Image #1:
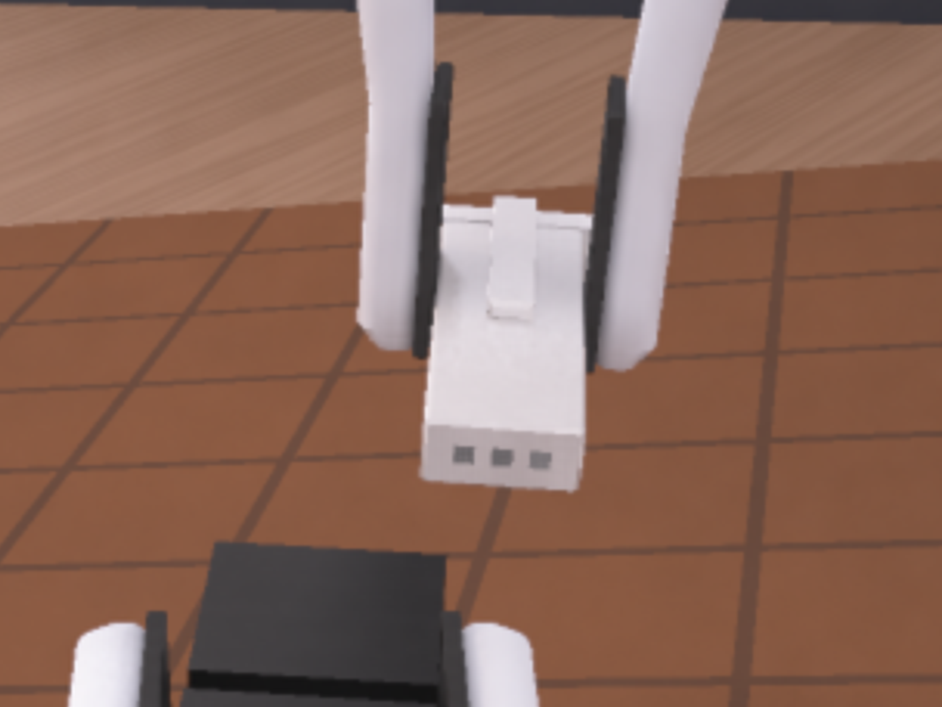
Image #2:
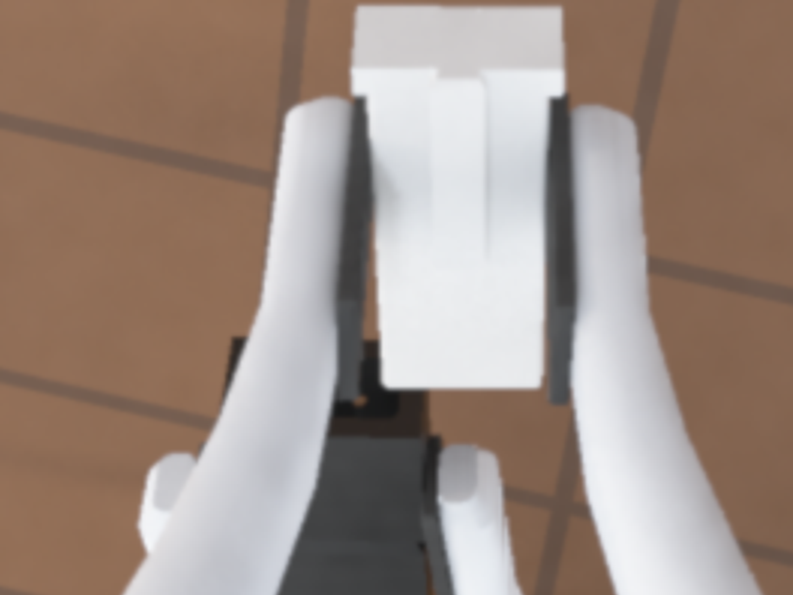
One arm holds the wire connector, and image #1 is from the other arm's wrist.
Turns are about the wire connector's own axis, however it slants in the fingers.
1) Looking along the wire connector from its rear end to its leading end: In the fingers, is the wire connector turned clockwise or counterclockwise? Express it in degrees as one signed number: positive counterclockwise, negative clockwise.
0
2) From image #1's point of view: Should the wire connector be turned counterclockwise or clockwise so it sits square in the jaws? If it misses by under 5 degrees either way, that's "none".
none
